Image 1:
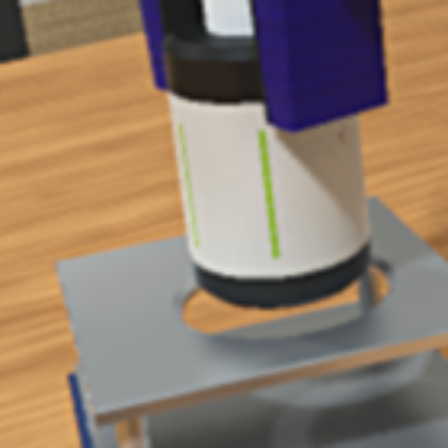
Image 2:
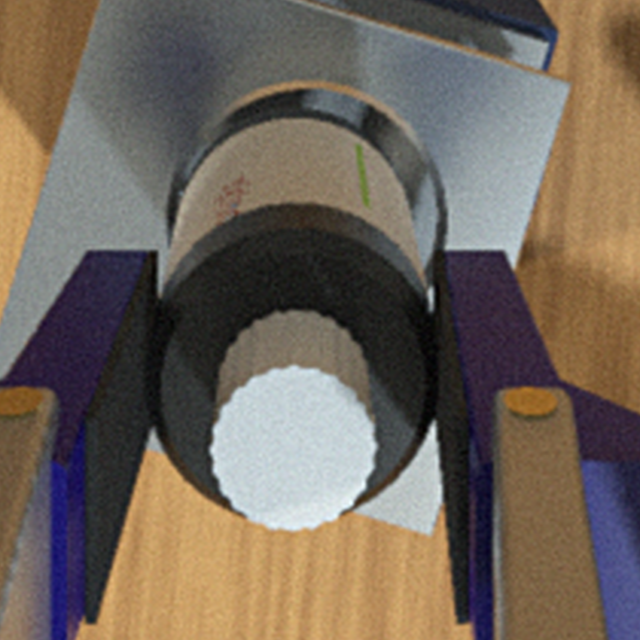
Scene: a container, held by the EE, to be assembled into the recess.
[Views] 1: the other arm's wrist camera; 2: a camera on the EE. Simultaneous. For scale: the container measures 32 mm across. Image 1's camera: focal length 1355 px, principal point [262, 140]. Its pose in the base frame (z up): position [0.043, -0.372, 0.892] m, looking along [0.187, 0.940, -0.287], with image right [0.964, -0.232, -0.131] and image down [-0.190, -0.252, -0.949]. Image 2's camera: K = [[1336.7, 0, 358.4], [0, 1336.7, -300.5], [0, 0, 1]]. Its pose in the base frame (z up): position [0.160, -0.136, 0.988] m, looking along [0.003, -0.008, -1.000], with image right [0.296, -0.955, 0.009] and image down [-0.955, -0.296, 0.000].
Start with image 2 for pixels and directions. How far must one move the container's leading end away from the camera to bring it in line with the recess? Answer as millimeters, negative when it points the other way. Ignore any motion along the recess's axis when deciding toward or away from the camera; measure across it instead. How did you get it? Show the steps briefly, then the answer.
Image 2: leading end at [294, 216], recess at [307, 221]
Image 1: leading end at [283, 274], recess at [283, 288]
Let g be the gap along the axis, d the offset away from image 2's camera, and s the offset to the right in image 2
s ≈ -1.9 mm
In image 2 it looks -0.5 mm out along the axis: 0.36 g + 0.93 d + 0.01 s = -0.5
In image 1 it looks 2.4 mm out along the axis: 0.92 g - 0.15 d - 0.36 s = 2.4
Solving: g = 1.7 mm, d = -1.2 mm
Answer: +1.2

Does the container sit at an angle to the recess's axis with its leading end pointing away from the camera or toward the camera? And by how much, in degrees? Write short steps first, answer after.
Leading end at [294, 216]
50 mm back along its center line: [293, 402]
If it were straight, that would be at [275, 403]
The difference has a component of 2.5 px toward the camera
At about 9.66 px/mm, that's 2.5 / 9.66 = 0.3 mm
Its back end leans asin(0.3 / 50) = 0° that way
Answer: 0 degrees

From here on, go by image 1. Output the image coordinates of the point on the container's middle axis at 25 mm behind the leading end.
[268, 143]

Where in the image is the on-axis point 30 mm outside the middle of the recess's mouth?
[261, 128]

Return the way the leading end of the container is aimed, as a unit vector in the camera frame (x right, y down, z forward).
[0.11, 0.94, 0.32]

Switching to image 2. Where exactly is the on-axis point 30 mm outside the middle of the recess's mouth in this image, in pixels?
[299, 319]

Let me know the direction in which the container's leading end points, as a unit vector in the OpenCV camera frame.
[-0.05, 0.00, 1.00]

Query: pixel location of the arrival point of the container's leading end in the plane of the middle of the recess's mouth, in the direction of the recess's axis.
[294, 212]

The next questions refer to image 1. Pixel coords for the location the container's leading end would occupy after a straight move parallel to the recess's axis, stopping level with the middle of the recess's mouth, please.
[284, 283]
